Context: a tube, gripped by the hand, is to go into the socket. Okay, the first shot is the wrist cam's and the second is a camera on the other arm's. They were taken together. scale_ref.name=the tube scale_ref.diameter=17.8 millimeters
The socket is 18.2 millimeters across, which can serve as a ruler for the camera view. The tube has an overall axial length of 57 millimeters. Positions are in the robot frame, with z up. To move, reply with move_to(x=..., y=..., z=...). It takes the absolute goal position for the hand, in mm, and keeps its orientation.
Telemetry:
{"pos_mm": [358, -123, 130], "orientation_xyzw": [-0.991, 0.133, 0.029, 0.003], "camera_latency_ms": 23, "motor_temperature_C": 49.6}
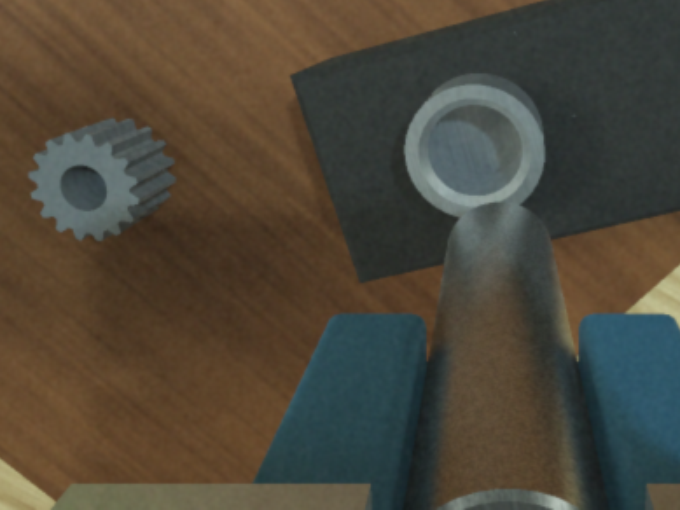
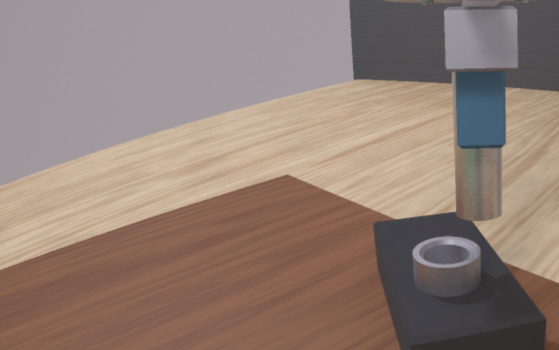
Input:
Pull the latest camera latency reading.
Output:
23 ms

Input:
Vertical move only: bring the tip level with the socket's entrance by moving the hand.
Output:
move_to(x=358, y=-123, z=117)

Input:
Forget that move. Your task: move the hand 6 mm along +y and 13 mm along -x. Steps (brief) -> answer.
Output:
Now at [358, -123, 130]
Move by [-13, 6, 0]
x: 358 - 13 = 345
y: -123 + 6 = -117
z: 130 + 0 = 130
=> move_to(x=345, y=-117, z=130)
